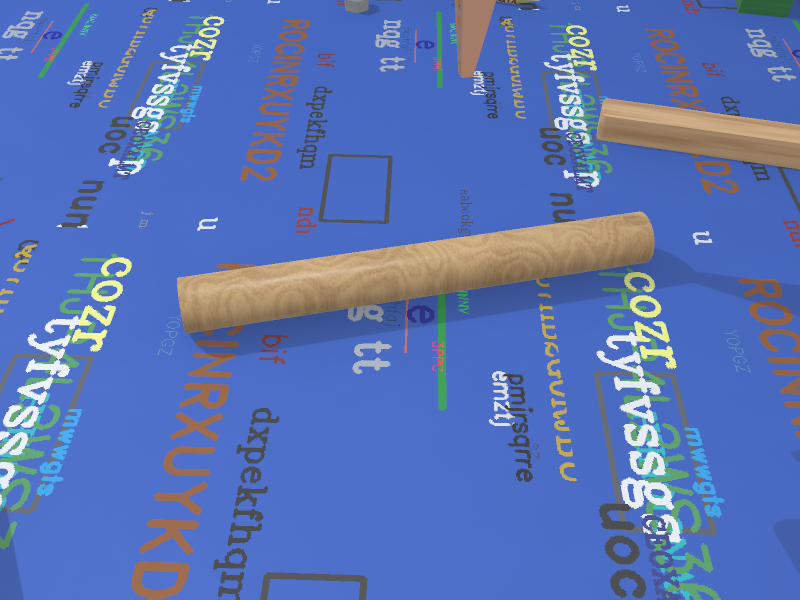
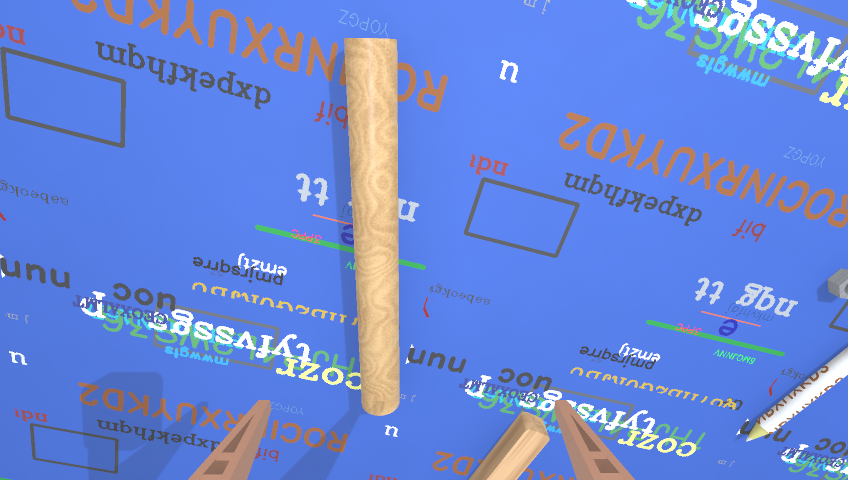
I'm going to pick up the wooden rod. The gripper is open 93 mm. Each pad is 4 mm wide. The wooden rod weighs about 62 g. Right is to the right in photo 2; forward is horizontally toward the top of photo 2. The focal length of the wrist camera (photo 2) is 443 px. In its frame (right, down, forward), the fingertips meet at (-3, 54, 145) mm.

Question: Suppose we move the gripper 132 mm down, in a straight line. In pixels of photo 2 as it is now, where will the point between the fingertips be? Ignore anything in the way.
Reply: (414, 245)

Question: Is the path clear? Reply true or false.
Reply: false
